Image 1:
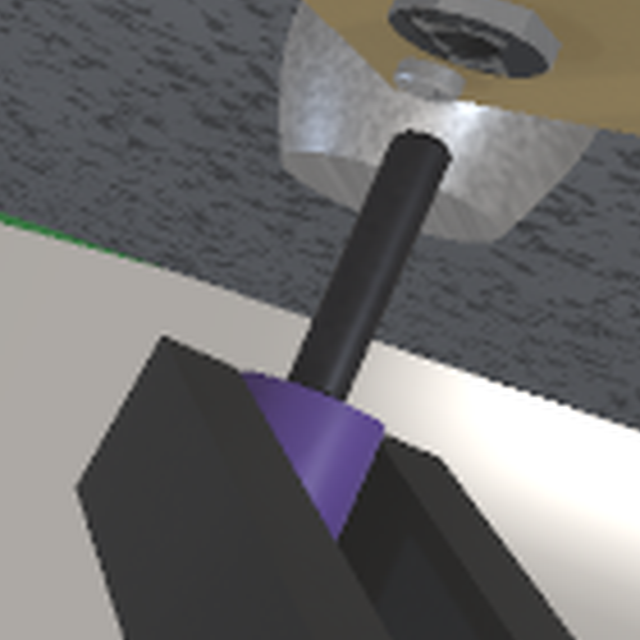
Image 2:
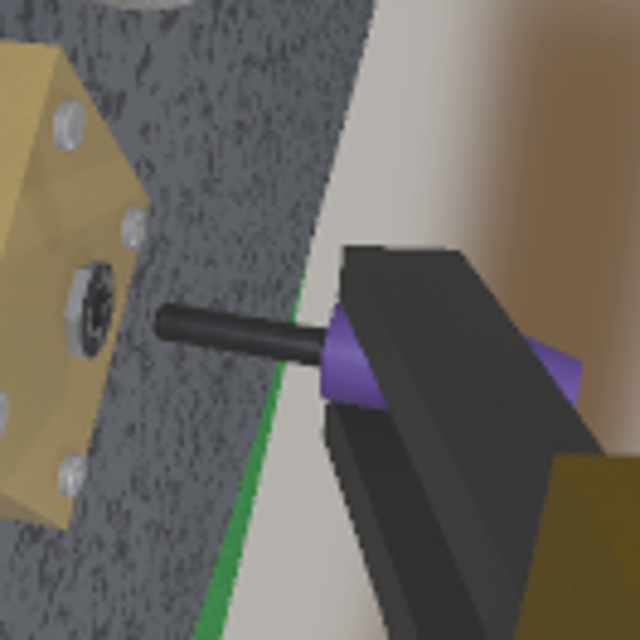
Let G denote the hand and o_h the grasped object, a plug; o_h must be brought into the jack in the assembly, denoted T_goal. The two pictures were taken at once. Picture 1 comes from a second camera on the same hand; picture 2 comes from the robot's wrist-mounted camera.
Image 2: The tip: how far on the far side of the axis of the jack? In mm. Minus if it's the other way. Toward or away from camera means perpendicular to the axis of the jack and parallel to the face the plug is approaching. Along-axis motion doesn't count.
0.0

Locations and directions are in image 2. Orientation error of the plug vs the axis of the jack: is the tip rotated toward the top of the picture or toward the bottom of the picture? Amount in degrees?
0°

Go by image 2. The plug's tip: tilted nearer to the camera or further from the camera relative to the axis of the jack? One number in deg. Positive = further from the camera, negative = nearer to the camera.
0

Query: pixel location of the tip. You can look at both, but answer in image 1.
(425, 138)

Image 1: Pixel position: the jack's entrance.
(467, 43)

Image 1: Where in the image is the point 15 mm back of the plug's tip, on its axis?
(330, 356)

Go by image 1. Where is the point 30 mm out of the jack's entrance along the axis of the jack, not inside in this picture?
(278, 478)

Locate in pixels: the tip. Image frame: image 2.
(157, 320)

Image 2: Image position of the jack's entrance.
(97, 310)

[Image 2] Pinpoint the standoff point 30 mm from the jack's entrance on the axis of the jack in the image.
(385, 358)

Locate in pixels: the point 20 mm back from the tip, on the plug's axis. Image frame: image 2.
(350, 353)

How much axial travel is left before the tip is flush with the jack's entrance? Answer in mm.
6.5 mm

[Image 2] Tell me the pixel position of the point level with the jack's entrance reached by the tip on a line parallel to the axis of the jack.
(97, 310)

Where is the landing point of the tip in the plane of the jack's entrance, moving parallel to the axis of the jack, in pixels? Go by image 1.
(467, 43)
